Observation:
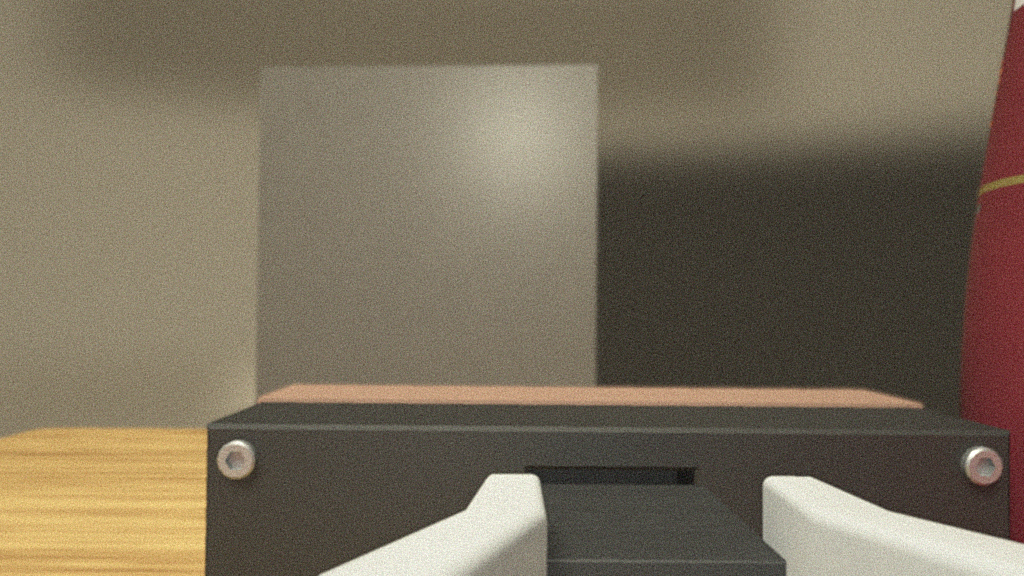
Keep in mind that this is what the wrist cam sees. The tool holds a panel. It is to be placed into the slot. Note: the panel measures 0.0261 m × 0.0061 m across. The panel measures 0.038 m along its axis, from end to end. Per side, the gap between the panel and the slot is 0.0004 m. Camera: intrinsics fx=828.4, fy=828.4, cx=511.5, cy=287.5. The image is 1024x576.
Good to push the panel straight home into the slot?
Yes. It's lined up and straight, so push it straight in.
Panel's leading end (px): (617, 504)
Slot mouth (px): (612, 492)
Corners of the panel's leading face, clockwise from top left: (531, 483), (703, 485), (703, 525), (531, 523)
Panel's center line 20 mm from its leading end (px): (638, 542)
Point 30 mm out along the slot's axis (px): (642, 546)
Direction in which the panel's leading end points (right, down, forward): [-0.01, 0.02, 1.00]

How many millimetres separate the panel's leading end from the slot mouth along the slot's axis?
Unclear from nearly end-on: probably 2 to 17 mm. A side view would help.
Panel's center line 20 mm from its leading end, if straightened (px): (638, 542)
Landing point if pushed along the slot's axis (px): (610, 492)
